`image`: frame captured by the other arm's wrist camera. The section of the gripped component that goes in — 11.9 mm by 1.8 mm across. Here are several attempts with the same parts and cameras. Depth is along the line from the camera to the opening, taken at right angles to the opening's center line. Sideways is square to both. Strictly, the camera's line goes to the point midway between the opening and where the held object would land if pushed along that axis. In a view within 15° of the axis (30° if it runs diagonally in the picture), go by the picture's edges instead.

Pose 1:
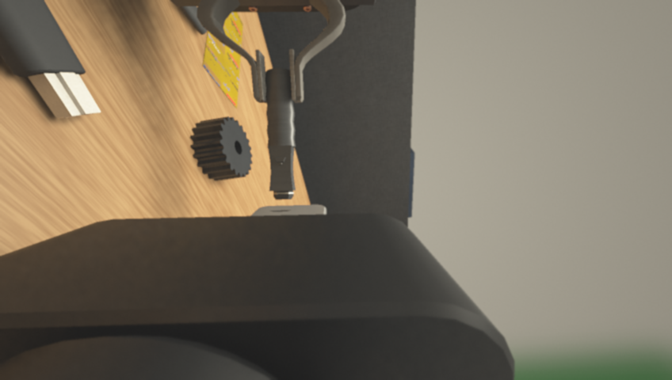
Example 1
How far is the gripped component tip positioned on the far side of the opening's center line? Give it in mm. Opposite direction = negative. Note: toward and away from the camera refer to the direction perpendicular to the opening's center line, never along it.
-2.4
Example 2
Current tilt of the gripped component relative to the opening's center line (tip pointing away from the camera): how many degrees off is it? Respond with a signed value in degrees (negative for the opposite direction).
-12
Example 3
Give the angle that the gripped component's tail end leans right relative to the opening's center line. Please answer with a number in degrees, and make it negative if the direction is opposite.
2

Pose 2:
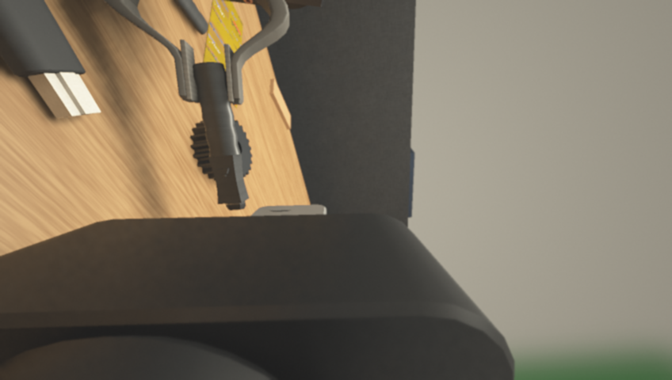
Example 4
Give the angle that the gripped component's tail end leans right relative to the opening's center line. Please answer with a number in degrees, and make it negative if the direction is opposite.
-3

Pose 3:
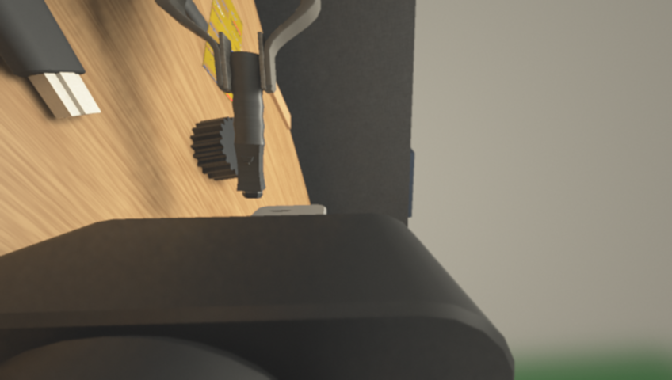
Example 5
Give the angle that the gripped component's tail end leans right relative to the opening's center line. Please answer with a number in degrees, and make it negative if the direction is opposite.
3

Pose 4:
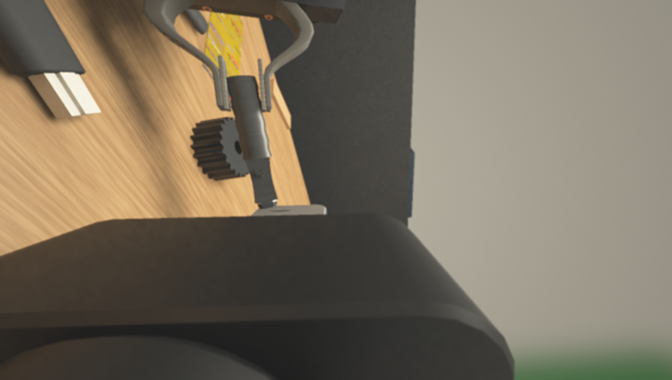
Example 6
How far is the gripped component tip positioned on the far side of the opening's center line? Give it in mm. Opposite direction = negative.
6.4
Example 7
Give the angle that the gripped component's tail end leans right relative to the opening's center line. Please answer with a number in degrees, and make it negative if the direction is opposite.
-6

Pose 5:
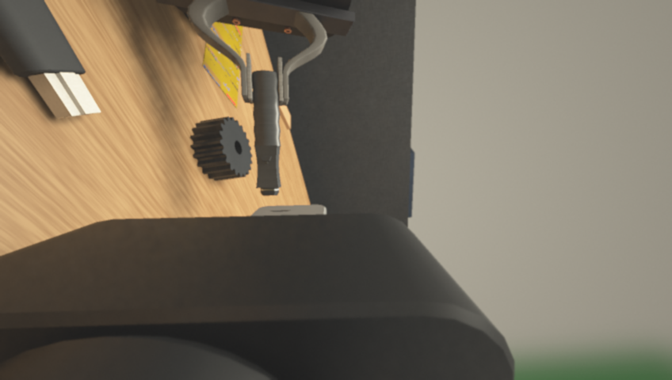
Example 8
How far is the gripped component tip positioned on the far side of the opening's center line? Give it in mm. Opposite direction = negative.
10.7
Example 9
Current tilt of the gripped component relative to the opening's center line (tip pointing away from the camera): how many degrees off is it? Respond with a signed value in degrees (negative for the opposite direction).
-8
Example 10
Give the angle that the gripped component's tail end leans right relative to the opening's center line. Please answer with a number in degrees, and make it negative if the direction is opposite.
2

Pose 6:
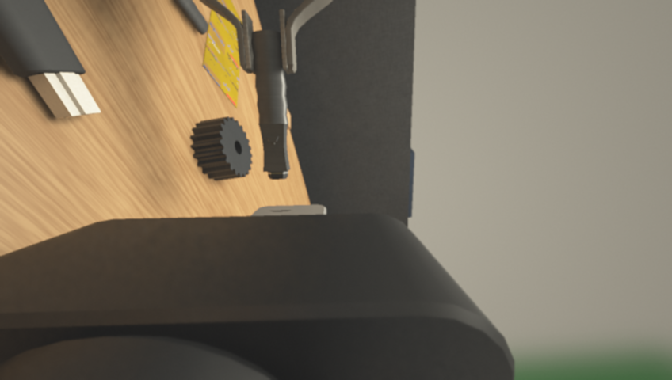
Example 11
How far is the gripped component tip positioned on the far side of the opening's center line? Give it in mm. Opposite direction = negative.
0.0
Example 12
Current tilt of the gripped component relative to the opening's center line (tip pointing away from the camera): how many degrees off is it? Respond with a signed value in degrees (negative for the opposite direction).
0
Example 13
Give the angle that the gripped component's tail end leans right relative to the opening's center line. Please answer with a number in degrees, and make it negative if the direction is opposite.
0

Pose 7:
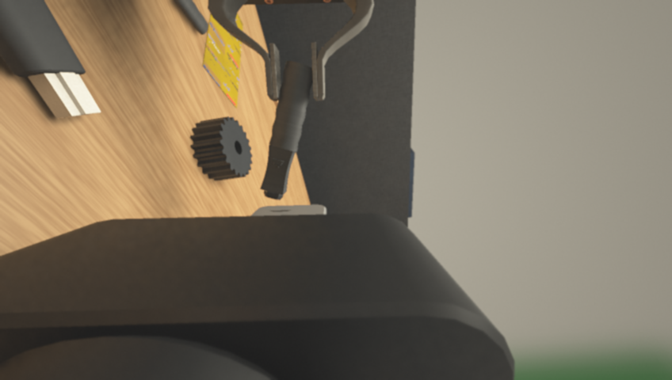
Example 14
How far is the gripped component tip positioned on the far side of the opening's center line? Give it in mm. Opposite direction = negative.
1.9
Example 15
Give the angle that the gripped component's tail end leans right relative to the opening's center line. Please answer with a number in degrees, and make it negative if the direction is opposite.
16

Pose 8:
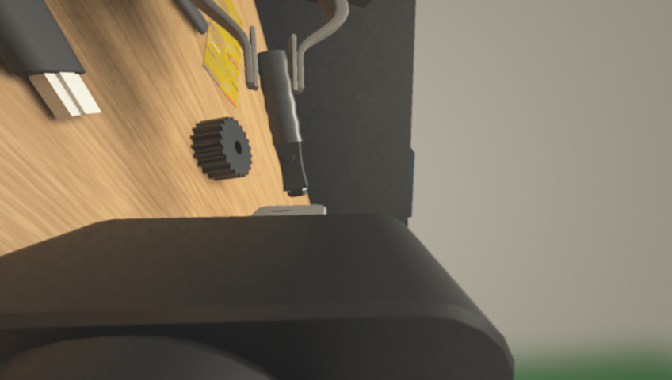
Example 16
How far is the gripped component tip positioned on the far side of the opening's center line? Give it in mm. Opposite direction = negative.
-4.5
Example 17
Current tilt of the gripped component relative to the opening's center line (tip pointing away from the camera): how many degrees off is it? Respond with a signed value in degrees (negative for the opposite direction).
0
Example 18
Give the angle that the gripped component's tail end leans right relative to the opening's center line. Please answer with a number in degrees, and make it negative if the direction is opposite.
-7
